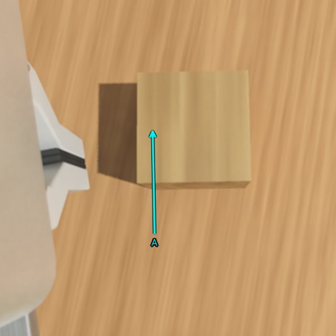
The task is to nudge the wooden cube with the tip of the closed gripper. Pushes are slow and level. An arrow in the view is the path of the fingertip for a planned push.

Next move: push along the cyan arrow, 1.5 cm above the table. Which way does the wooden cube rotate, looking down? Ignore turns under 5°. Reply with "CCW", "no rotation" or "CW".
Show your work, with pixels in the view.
The push goes from (154, 233) to (152, 131).
In the view, it goes mostly up.
The center of mass is at (196, 136).
The push's line passes left of the center of mass.
Pushing up, left of the center of mass, turns it clockwise.
Answer: CW
